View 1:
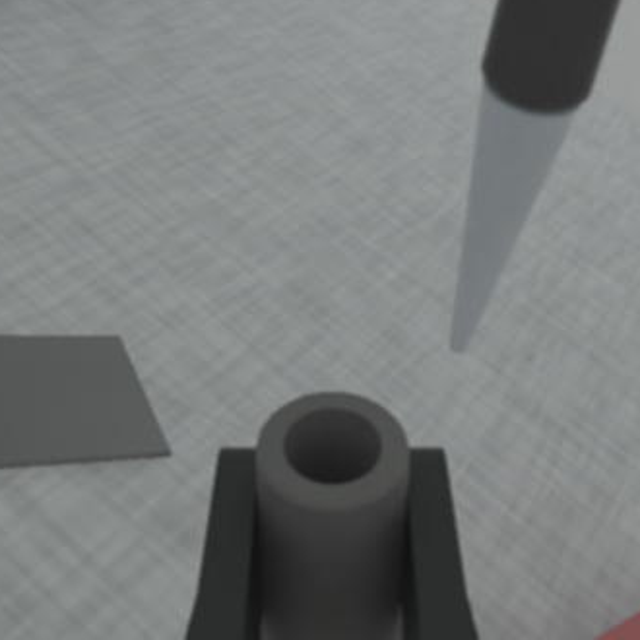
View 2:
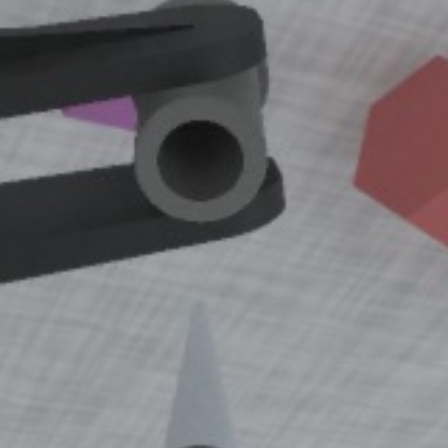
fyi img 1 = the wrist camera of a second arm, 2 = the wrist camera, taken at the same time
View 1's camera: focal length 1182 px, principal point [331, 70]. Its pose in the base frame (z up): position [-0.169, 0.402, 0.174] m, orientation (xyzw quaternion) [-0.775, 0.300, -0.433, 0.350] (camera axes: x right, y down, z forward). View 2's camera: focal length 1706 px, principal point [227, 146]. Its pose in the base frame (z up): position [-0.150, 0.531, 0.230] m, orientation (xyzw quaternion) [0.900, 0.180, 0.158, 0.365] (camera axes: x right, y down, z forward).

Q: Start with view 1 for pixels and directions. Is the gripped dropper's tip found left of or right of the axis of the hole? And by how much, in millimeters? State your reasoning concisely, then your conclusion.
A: Tip at [457, 347], hole at [332, 445]
Gap along the axis ≈ 14.4 mm
Pushed straight in, it lands at [448, 458]
Its miss has a component of 116.4 px right
Scale that way ≈ 10.29 px/mm
Offset = 116.4 / 10.29 = 11.3 mm
Answer: 11.3 mm right
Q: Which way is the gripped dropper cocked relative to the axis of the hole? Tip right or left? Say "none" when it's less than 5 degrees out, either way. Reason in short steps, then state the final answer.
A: Tip at [457, 347]
30 mm back along its center line: [537, 69]
If it were straight, that would be at [480, 60]
The difference has a component of 57.8 px right
At about 12.98 px/mm, that's 57.8 / 12.98 = 4.5 mm
Its rear end leans asin(4.5 / 30) = 9° that way, so its tip points left
Answer: left
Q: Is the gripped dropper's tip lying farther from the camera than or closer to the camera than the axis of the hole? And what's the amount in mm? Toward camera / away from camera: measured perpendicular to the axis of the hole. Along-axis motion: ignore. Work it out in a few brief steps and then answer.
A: View 1: tip at [457, 347], hole at [332, 445]
View 2: tip at [200, 307], hole at [200, 161]
Let g be the gap along the axis, d the offset away from view 1's camera, and s the offset to the right in view 1
s ≈ 11.3 mm
In view 1 it looks 8.5 mm out along the axis: 0.67 g + 0.74 d - 0.05 s = 8.5
In view 2 it looks -0.2 mm across the axis (right is positive): 1.0 d + 0.04 s = -0.2
Solving: g = 14.2 mm, d = -0.7 mm
Answer: 0.7 mm closer
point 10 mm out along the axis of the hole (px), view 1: [333, 370]
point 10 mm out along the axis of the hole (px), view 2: [200, 193]
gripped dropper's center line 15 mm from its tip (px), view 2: [200, 392]
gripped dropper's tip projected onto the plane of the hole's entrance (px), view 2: [199, 254]
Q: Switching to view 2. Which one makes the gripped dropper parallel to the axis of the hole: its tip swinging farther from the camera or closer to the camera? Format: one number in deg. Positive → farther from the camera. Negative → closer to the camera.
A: 9
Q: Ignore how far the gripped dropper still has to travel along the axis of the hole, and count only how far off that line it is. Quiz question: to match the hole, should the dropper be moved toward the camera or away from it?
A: Toward it
